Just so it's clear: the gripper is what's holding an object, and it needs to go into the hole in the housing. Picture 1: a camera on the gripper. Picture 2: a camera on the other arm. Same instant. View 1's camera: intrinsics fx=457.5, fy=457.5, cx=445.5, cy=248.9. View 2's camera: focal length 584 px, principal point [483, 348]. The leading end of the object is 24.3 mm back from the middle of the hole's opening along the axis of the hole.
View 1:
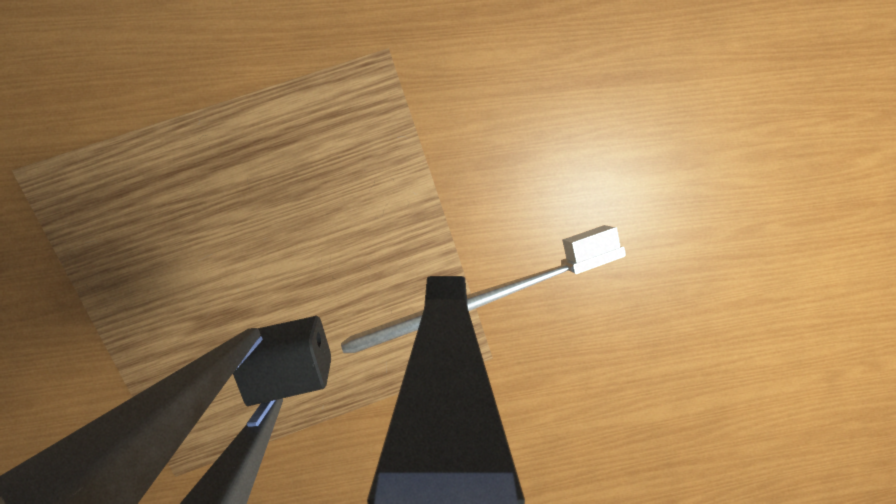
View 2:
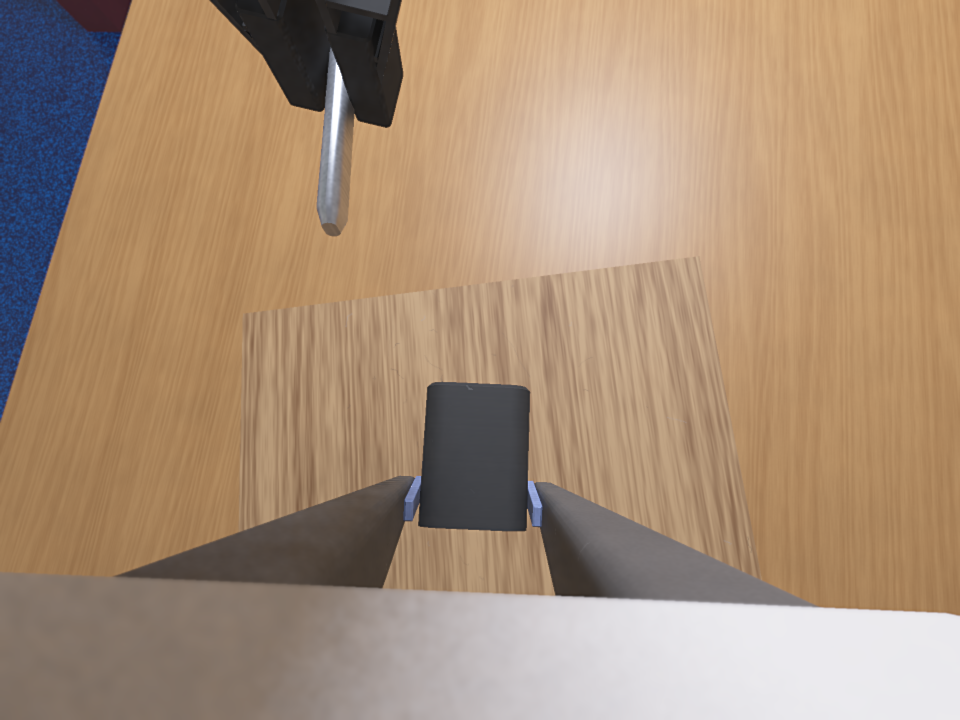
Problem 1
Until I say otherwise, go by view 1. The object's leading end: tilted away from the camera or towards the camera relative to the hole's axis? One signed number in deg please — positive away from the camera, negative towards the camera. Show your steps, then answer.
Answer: If it were straight, the object would be seen about 79° from end-on
It's seen about 85° from end-on
Its tail end leans 85 - 79 = 6° away from the camera, so its leading end points towards the camera
=> -6

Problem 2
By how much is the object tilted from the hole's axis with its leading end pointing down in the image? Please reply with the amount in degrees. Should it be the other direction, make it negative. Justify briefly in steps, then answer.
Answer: Leading end at [342, 348]
50 mm back along its center line: [461, 305]
If it were straight, that would be at [466, 320]
The difference has a component of 15.8 px up in the image
At about 2.5 px/mm, that's 15.8 / 2.5 = 6.3 mm
Its tail end leans asin(6.3 / 50) = 7° that way, so its leading end points down in the image
=> 7

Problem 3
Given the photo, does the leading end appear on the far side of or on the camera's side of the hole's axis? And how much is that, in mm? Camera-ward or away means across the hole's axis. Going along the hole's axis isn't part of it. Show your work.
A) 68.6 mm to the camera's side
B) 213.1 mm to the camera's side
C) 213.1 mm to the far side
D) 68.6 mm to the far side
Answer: View 1: leading end at [342, 348], hole at [318, 339]
View 2: leading end at [331, 229], hole at [456, 390]
Let g be the gap along the axis, d the offset away from view 1's camera, and s the offset downward in view 1
s ≈ 6.1 mm
In view 1 it looks 8.1 mm out along the axis: 0.97 g + 0.23 d = 8.1
In view 2 it looks -29.0 mm across the axis (right is positive): 0.5 d + 0.87 s = -29.0
Solving: g = 24.6 mm, d = -68.6 mm
=> A

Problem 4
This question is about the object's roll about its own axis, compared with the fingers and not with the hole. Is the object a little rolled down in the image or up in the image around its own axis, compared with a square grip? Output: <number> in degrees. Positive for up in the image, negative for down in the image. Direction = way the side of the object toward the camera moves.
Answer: 12
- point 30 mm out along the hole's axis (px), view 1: [373, 327]
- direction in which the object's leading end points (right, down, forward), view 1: [-0.93, 0.31, -0.18]
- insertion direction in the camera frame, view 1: [-0.98, 0.21, -0.07]
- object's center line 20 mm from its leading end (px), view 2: [336, 154]
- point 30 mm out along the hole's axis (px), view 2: [461, 299]
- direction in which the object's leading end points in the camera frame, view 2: [0.03, 0.93, -0.36]
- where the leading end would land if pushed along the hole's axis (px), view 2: [319, 338]
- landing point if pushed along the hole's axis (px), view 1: [279, 362]

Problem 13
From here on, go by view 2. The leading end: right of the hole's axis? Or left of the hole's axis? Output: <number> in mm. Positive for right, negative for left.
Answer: -34.9

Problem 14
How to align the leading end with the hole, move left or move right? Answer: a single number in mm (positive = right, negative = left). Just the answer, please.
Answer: 34.9
